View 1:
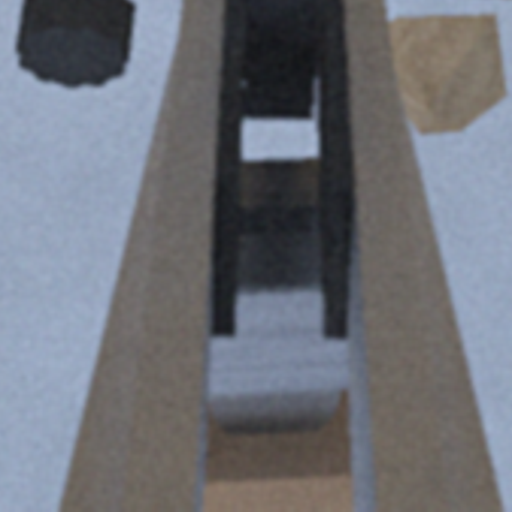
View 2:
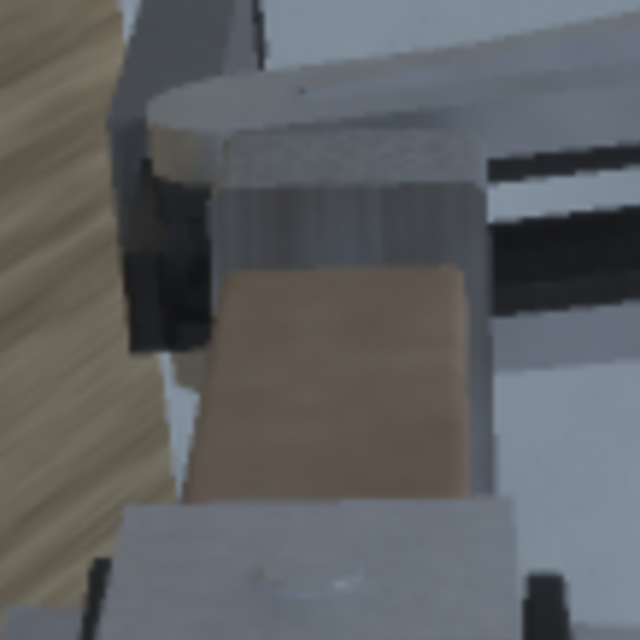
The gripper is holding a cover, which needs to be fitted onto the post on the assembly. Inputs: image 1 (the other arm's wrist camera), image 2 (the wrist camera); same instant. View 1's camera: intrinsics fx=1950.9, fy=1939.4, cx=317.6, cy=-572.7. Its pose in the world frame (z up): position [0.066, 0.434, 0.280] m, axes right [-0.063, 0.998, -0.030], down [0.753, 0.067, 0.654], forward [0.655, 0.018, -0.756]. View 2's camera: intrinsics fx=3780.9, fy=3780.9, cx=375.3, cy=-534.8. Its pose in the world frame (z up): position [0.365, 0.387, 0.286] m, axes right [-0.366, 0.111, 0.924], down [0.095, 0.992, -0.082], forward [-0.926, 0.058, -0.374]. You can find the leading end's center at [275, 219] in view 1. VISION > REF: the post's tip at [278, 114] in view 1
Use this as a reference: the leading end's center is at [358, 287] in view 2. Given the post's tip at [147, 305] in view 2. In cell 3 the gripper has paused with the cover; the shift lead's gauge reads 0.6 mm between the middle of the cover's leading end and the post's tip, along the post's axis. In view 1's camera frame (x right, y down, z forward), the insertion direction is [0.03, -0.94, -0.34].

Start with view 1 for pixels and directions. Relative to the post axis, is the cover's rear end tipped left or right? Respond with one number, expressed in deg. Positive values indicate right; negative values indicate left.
0.7
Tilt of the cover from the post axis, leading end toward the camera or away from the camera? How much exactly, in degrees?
Toward, 1.0 degrees
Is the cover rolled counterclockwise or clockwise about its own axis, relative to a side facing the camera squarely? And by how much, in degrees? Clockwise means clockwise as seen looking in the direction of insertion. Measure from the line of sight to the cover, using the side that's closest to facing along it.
Clockwise, 3.8 degrees
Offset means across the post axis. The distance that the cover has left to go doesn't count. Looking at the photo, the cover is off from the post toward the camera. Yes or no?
Yes
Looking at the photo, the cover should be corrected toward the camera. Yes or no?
No
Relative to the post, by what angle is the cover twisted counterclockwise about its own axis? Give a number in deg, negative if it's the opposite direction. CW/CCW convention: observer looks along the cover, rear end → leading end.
-3.5
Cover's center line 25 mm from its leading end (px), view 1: [271, 481]
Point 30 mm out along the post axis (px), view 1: [269, 418]
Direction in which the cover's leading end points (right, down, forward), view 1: [0.02, -0.93, -0.36]
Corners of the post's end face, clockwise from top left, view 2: [130, 264], [155, 262], [163, 346], [139, 348]
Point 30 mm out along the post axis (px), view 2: [99, 537]
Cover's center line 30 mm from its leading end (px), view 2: [339, 526]
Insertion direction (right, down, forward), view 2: [0.00, -0.10, 1.00]
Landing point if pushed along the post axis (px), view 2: [358, 284]
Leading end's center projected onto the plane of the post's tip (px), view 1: [276, 213]
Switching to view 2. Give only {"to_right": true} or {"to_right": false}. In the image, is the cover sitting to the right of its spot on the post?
{"to_right": true}
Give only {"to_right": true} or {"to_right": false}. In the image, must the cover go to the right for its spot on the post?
{"to_right": false}
